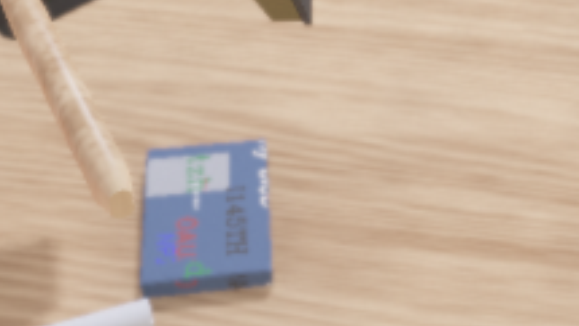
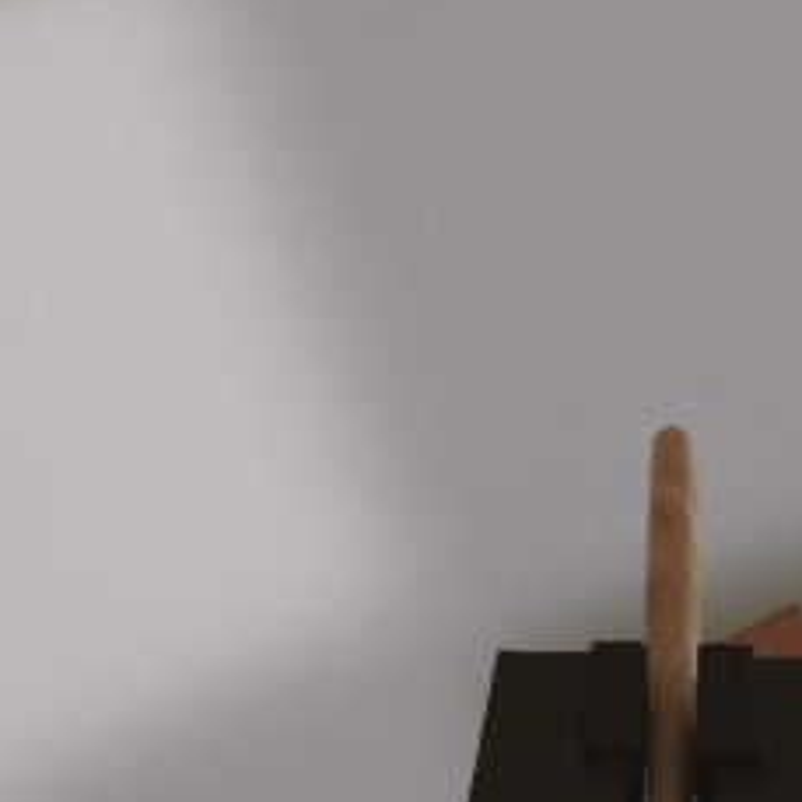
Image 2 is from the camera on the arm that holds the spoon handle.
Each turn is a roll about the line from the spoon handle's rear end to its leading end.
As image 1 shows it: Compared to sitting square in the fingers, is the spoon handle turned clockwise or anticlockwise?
Clockwise
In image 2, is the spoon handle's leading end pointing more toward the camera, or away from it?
Away
